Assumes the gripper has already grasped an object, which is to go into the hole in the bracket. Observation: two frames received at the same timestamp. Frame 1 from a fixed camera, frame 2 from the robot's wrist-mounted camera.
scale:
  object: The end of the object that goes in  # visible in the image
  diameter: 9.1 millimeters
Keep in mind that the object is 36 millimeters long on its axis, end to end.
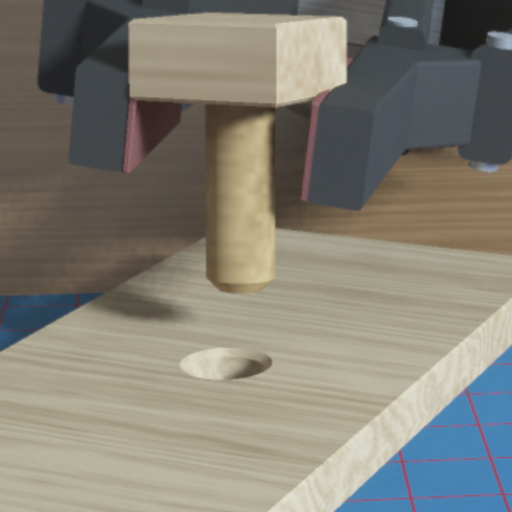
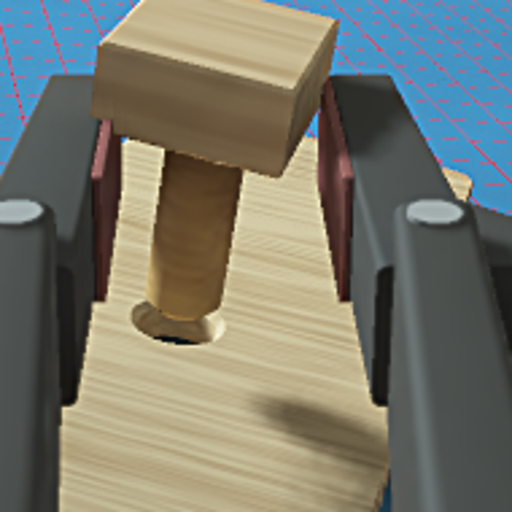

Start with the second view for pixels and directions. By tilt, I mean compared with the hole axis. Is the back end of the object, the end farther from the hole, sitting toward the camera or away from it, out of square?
Toward the camera
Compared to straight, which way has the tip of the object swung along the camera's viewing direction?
Away from the camera
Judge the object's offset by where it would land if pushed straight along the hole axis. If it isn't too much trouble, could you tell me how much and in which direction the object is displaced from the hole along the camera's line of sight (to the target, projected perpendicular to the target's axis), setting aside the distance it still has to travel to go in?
9.4 mm toward the camera
